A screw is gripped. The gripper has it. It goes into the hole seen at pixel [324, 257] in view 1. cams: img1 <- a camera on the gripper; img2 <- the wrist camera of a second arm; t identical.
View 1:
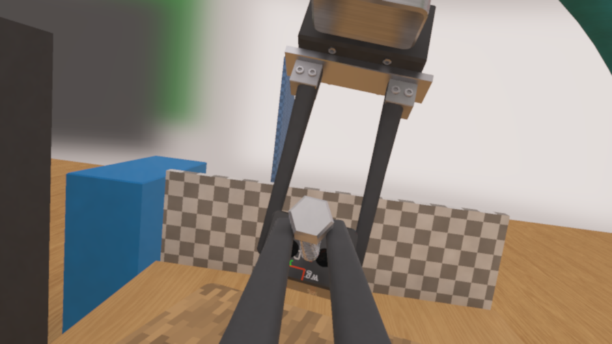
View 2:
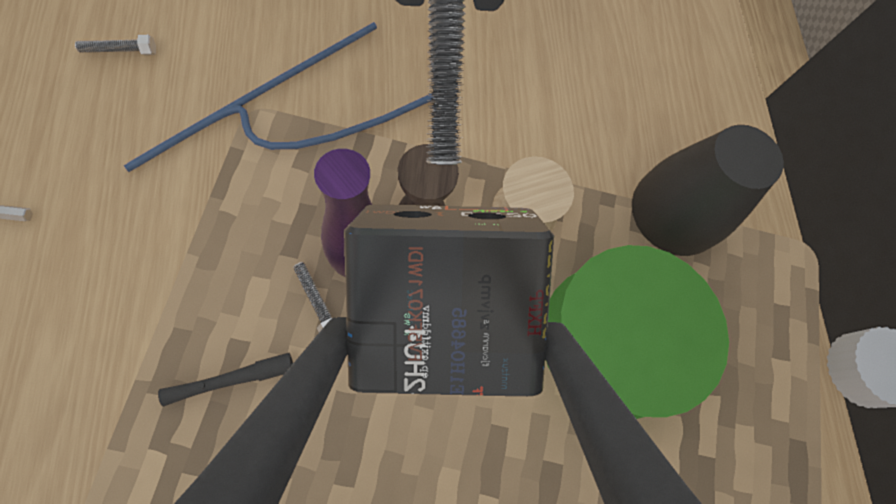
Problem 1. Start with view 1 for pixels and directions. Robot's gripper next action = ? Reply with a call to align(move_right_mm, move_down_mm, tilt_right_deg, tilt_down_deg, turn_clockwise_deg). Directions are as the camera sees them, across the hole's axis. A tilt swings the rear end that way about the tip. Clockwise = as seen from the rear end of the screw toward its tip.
align(6.9, 0.1, 0, 0, 0)
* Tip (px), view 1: (309, 252)
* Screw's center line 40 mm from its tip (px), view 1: (310, 224)
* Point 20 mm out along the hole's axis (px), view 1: (326, 247)
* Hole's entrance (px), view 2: (412, 214)
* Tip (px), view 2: (443, 163)
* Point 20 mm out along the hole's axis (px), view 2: (413, 121)
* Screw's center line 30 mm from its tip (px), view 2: (446, 16)
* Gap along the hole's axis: 11.3 mm
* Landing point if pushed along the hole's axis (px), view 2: (442, 213)
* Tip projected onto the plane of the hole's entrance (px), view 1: (309, 257)
